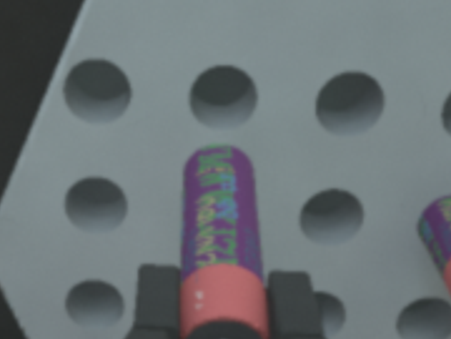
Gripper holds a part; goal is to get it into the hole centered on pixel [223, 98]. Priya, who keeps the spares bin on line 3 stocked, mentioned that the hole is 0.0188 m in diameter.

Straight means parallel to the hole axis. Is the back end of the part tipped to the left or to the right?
left
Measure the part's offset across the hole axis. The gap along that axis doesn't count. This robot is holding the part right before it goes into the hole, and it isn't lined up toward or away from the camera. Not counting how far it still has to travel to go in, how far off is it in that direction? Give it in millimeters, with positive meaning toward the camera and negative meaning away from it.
-12 mm
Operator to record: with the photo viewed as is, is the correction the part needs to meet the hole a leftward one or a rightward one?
Rightward
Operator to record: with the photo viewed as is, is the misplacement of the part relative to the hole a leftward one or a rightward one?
Leftward
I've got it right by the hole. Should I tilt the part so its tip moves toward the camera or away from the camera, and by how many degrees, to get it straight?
Tip away from the camera, 8°
